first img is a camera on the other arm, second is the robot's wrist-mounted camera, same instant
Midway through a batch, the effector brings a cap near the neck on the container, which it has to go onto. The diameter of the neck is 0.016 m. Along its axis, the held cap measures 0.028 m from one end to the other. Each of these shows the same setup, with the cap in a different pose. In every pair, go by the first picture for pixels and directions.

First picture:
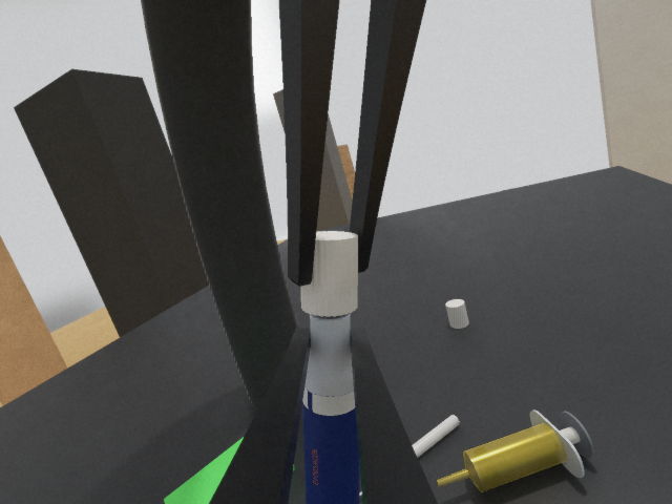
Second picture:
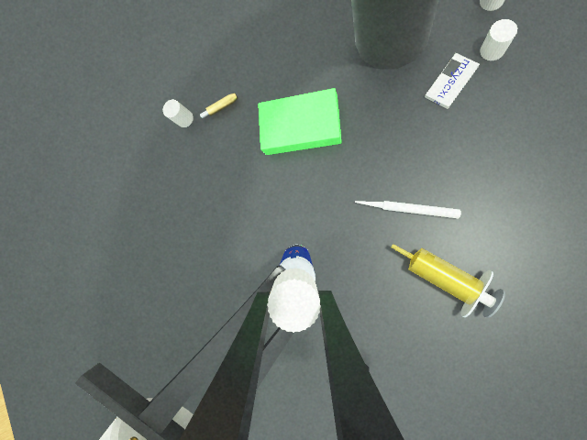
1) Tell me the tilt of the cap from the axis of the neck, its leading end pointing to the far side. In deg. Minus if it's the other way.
0

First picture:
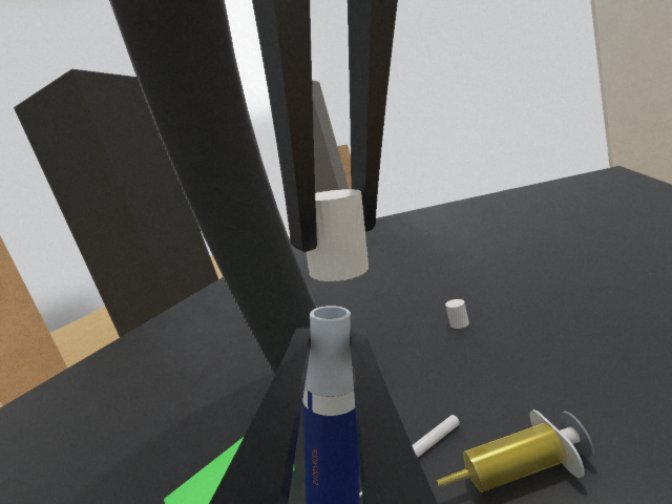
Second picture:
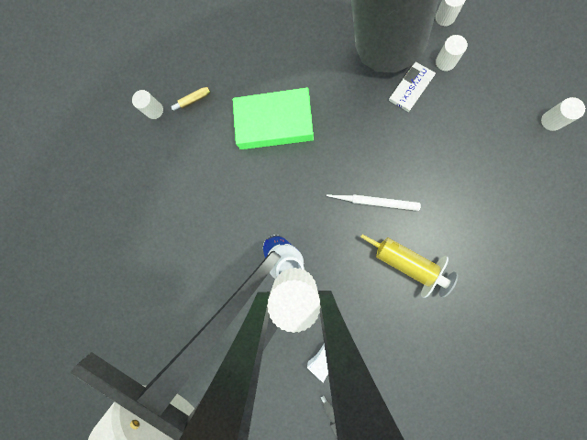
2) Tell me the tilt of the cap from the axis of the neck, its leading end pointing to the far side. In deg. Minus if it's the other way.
5

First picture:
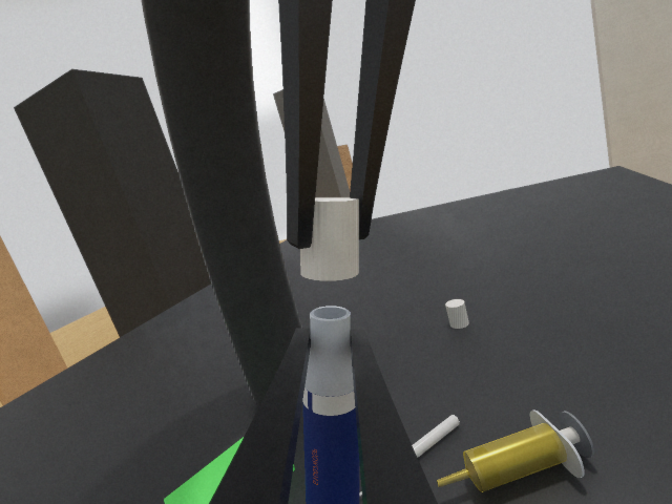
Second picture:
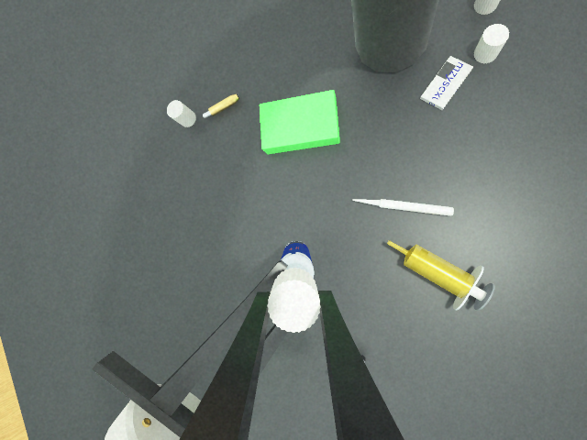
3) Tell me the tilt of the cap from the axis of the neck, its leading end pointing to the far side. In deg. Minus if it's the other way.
0
